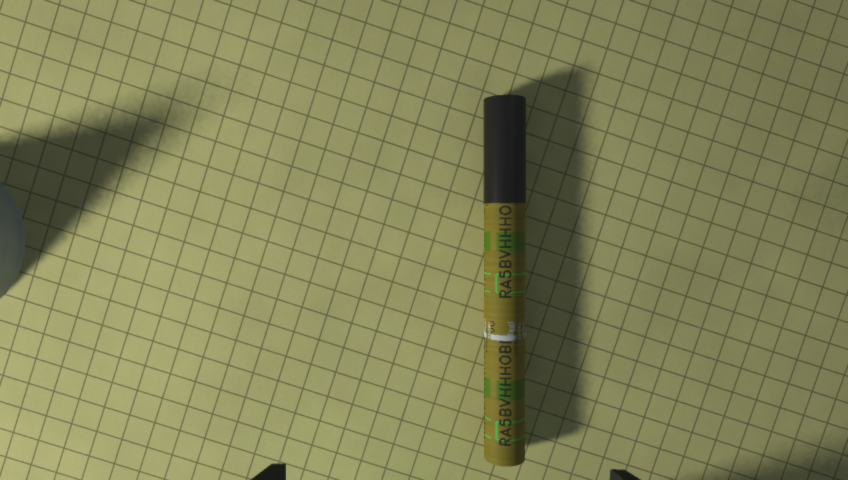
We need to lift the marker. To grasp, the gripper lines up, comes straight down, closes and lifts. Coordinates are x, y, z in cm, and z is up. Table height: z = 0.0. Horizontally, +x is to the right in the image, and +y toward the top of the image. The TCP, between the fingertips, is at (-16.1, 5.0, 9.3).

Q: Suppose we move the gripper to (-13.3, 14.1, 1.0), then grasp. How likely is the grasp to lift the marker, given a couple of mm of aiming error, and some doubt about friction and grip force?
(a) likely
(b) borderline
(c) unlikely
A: b

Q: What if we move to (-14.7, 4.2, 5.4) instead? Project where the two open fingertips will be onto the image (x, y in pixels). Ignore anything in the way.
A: (362, 444) and (610, 448)

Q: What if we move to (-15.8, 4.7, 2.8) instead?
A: (339, 397) and (555, 402)
